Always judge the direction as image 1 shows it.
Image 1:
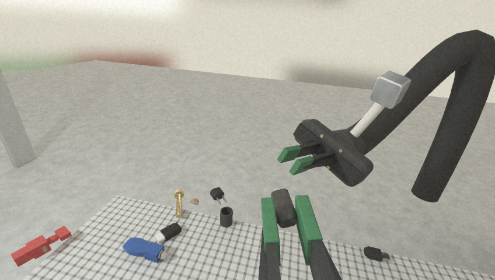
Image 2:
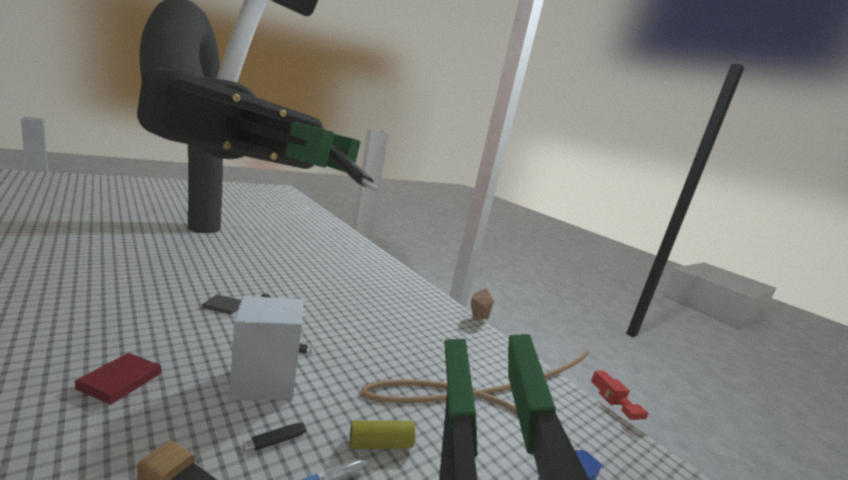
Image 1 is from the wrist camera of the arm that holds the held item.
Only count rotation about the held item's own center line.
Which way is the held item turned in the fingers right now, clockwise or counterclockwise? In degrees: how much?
counterclockwise, 11°
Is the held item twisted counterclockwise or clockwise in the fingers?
counterclockwise
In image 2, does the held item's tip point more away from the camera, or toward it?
toward
